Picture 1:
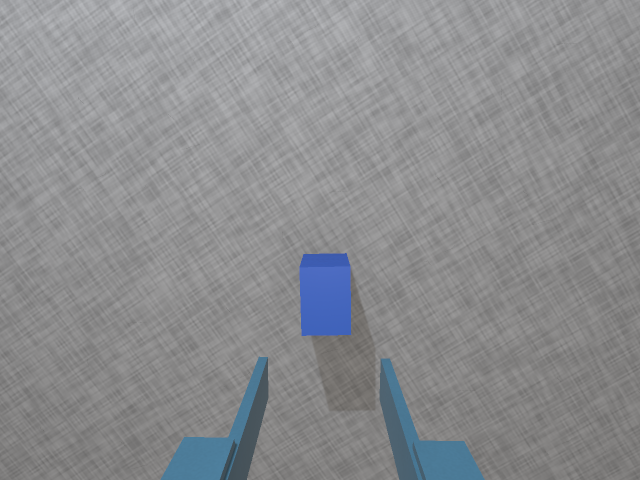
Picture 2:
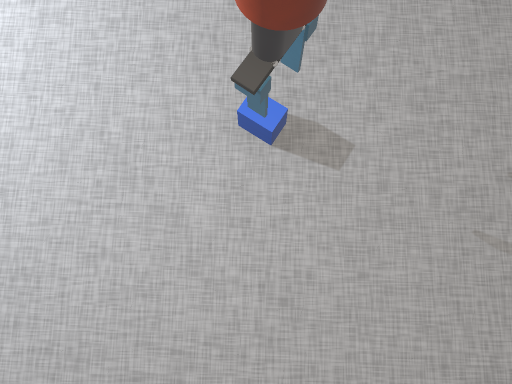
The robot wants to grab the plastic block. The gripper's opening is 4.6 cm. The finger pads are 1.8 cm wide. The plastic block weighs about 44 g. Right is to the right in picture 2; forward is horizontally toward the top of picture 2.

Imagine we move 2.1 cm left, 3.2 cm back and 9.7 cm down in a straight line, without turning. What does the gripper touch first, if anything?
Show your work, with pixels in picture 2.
Path of the gripper's tip: (274, 88) to (250, 157)
Height above the table: 10.8 cm to 1.1 cm
After 7.1 cm, a finger hits the plastic block at (279, 121).
Answer: The plastic block
